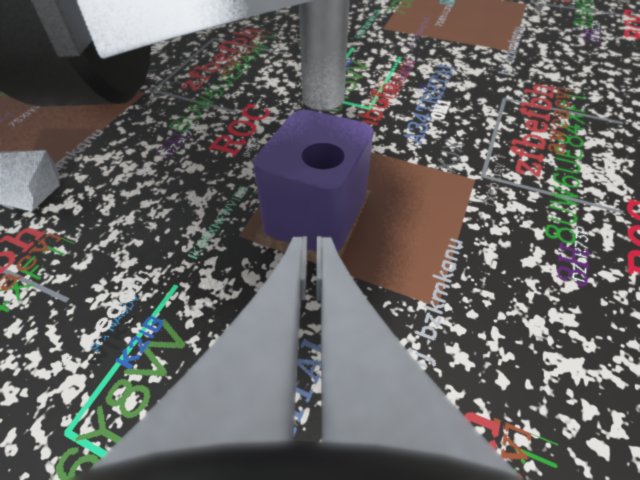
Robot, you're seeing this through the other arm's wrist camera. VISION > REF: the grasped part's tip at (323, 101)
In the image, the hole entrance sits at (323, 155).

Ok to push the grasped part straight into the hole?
Yes. It's lined up and straight, so push it straight in.

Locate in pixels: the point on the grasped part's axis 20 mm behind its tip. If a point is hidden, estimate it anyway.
(323, 52)

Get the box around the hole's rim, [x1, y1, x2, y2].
[301, 142, 344, 169]

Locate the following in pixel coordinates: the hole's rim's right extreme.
(344, 155)

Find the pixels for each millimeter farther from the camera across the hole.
1.3

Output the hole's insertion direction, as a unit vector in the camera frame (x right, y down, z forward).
[0.00, 0.66, 0.75]

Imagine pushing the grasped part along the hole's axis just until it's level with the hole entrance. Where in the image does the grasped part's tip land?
(322, 155)

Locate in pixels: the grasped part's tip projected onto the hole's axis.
(323, 101)
